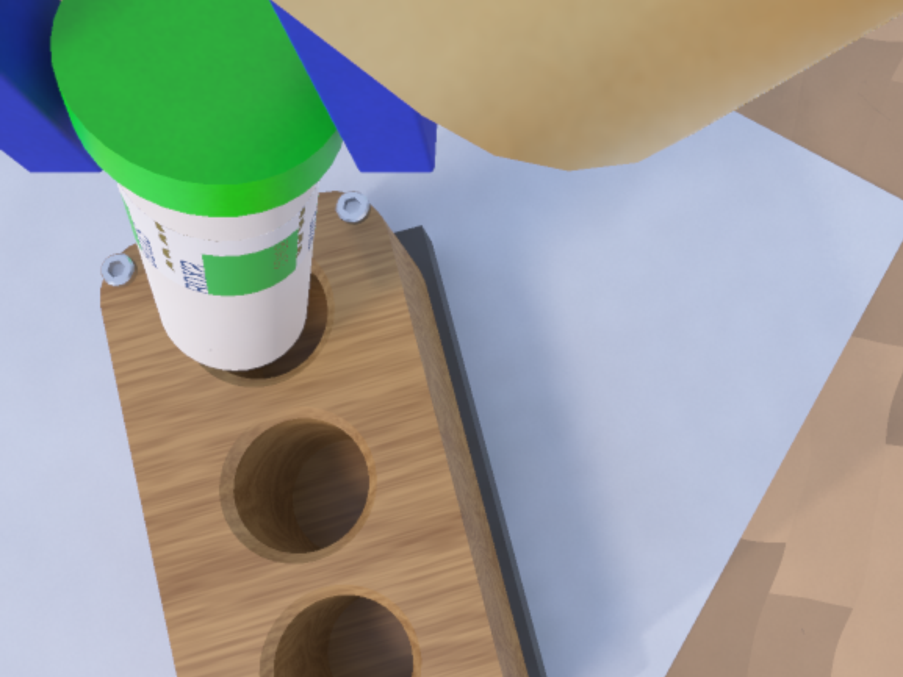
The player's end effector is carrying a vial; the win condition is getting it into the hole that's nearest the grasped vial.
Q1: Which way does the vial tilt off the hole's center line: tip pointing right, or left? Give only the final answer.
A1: Left

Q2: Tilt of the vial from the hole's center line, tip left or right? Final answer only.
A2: Left

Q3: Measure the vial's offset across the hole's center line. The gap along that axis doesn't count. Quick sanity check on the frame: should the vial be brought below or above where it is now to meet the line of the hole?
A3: Above

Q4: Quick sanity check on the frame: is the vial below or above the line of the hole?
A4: Below

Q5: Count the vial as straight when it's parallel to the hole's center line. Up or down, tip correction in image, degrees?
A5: Up 5.5°

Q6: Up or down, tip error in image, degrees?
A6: Down 5.5°
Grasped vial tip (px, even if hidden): x=234, y=306
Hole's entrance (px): x=258, y=312
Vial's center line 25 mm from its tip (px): x=229, y=255
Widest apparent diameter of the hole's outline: 136 px
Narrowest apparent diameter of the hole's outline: 126 px
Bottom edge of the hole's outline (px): x=254, y=377
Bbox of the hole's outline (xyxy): [191, 248, 324, 377]
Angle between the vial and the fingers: 19.5°
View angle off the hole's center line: 25.1°
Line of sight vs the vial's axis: 19.6°
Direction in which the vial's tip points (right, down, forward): [-0.33, 0.24, 0.91]
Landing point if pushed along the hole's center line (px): x=258, y=322
